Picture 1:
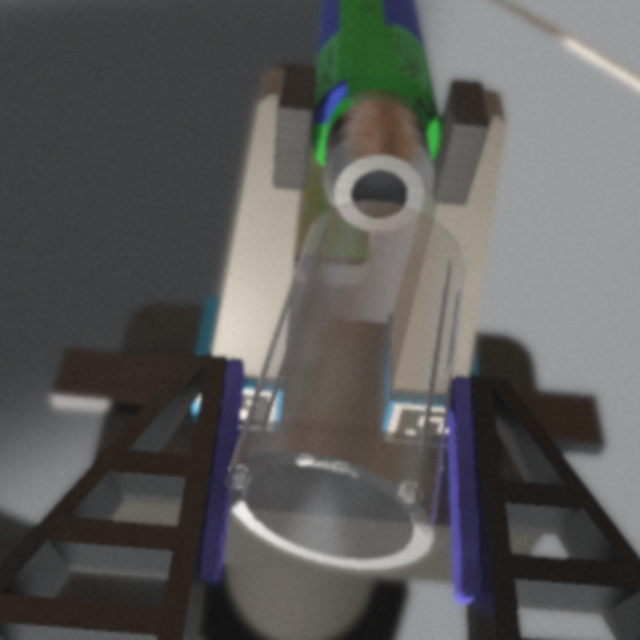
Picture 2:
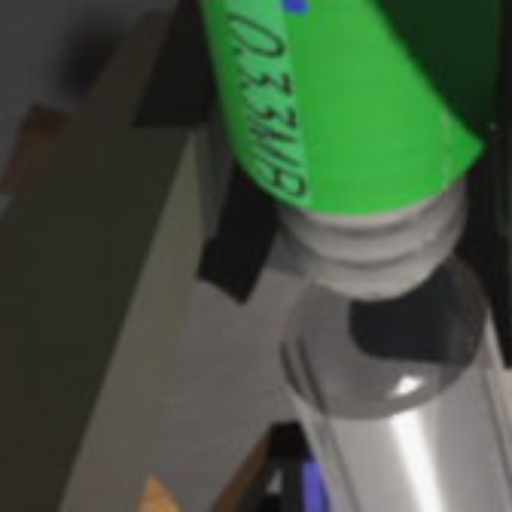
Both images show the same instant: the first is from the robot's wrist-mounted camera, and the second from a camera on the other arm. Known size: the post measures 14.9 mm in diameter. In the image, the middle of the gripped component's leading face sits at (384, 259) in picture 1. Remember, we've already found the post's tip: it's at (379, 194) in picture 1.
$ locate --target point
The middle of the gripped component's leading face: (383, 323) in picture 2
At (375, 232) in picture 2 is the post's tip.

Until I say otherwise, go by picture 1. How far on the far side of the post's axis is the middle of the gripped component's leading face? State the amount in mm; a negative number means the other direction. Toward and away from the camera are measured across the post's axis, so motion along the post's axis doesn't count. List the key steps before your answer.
Leading end at (384, 259), post at (379, 194)
Gap along the axis ≈ 14.3 mm
Pushed straight on, it lands at (380, 194)
Its miss has a component of 0.3 px nearer to the camera
Scale that way ≈ 6.58 px/mm
Offset = 0.3 / 6.58 = 0.0 mm
=> 0.0

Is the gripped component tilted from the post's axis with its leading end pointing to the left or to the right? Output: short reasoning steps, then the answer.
Leading end at (384, 259)
30 mm back along its center line: (328, 506)
If it were straight, that would be at (396, 473)
The difference has a component of 71.9 px to the left
At about 11.73 px/mm, that's 71.9 / 11.73 = 6.1 mm
Its back end leans asin(6.1 / 30) = 12° that way, so its leading end points to the right
=> Right

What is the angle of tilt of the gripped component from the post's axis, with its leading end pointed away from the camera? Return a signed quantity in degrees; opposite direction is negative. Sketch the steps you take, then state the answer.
If it were straight, the gripped component would be seen about 36° from end-on
It's seen about 47° from end-on
Its back end leans 47 - 36 = 11° further from the camera, so its leading end points nearer to the camera
=> -11
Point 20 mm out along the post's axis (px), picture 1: (384, 290)
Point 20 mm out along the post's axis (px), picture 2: (387, 355)
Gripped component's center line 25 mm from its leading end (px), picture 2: (437, 501)
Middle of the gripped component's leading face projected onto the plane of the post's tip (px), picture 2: (374, 231)

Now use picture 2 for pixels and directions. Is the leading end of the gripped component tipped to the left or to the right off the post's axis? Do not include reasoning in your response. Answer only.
Left

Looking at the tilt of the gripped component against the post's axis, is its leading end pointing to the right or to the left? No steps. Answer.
Left

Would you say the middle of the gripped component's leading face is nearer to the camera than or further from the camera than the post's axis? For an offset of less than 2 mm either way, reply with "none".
none
